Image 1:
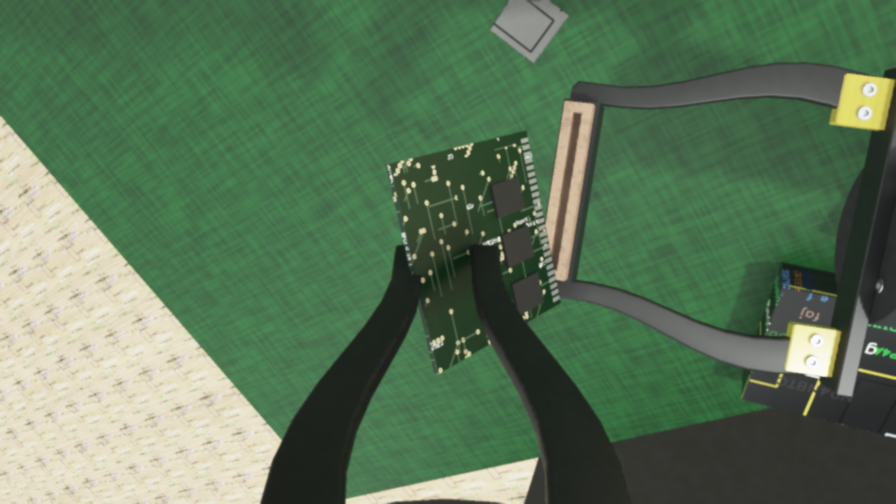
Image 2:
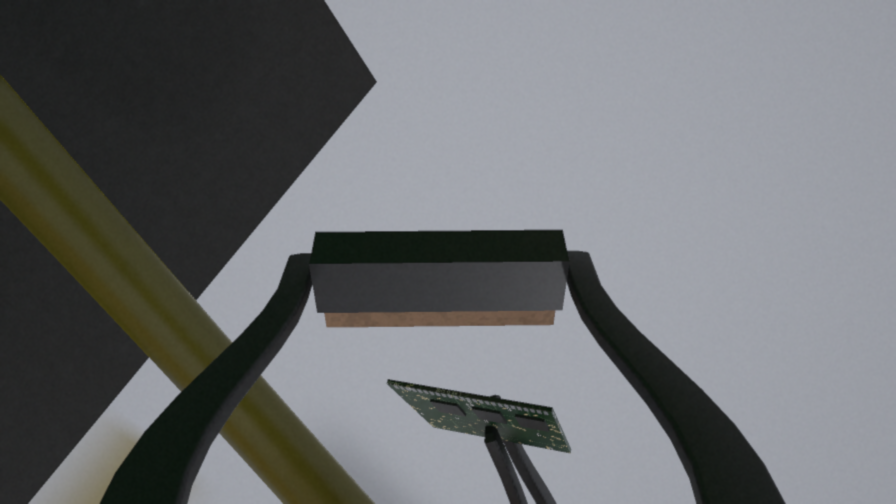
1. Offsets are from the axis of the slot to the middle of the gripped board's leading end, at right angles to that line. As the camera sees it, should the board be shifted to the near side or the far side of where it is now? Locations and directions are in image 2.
the near side
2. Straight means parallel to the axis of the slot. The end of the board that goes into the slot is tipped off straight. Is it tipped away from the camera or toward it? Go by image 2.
toward
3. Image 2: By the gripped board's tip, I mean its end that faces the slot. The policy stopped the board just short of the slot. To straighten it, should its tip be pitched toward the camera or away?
Its tip should be pitched away from the camera.
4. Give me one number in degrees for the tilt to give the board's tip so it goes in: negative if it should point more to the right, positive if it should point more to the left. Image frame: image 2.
-14°
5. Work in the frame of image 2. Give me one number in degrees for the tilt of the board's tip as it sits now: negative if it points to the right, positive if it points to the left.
+14°
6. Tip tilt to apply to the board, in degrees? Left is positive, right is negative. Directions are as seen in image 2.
-14°
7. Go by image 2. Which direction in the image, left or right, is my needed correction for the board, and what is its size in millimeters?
Left, 7.7 mm
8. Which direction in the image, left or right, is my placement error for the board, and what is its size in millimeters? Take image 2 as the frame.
Right, 7.7 mm
